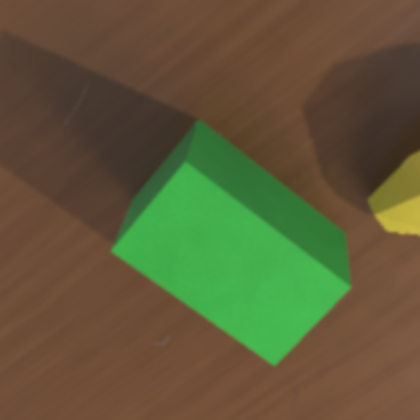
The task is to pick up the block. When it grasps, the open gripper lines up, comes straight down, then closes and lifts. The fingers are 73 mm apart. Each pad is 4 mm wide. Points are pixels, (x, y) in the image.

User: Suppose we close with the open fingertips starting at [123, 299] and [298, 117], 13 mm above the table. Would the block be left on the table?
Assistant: No.
